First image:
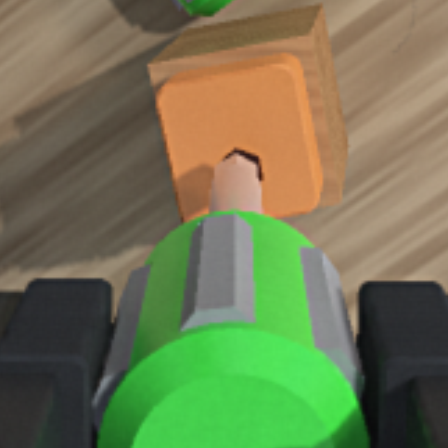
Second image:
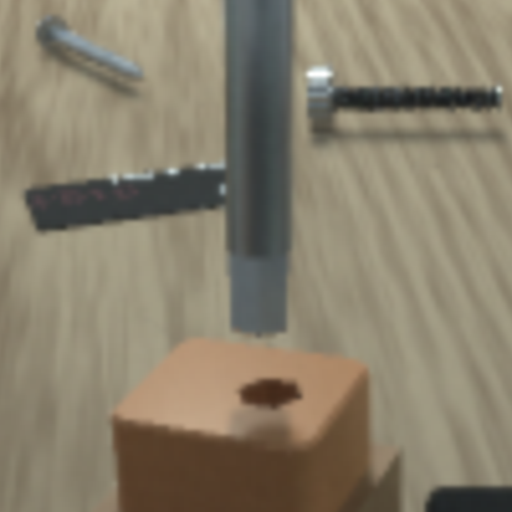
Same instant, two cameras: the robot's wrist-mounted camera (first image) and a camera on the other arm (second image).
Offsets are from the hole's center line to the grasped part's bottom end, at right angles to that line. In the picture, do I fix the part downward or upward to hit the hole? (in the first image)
Fix it downward in the picture.
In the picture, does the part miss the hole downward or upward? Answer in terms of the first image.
It misses upward in the picture.
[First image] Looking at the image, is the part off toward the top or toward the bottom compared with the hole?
It's off toward the top of the image.
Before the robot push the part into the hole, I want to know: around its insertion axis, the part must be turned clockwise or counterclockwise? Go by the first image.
Counterclockwise
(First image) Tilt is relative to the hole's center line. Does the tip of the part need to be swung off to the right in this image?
Yes.
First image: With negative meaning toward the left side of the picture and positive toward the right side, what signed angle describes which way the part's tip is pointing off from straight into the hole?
-6°
